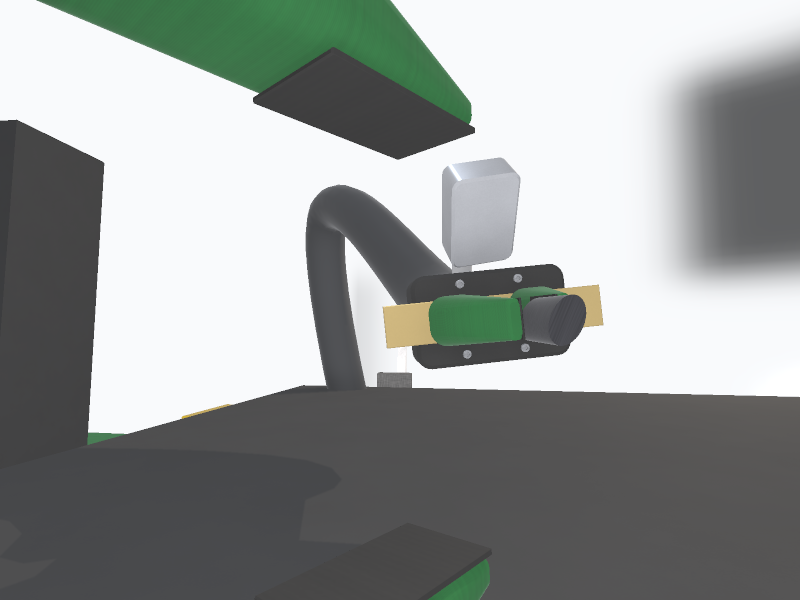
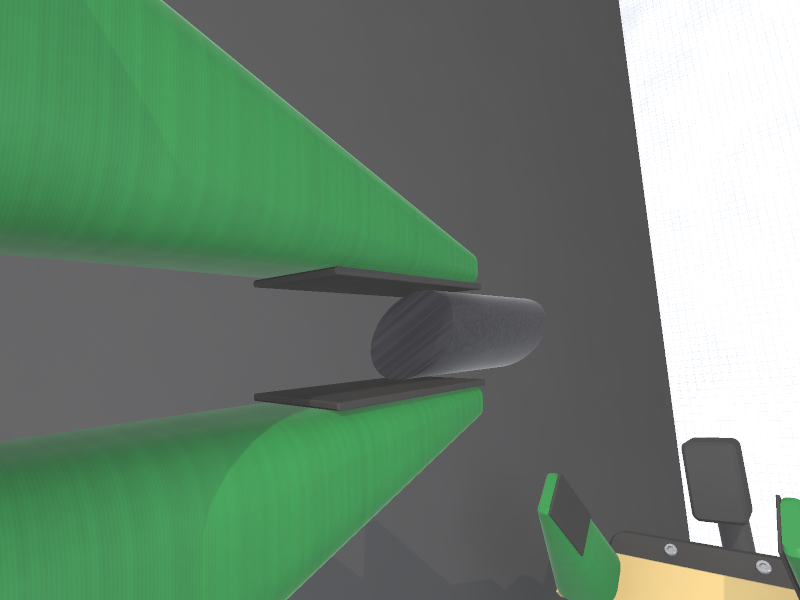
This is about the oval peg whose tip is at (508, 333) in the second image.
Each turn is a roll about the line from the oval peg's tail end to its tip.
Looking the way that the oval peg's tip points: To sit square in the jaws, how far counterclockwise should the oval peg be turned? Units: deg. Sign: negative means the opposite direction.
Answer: -30

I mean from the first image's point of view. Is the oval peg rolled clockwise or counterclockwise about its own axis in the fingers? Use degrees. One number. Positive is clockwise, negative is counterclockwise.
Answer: 30
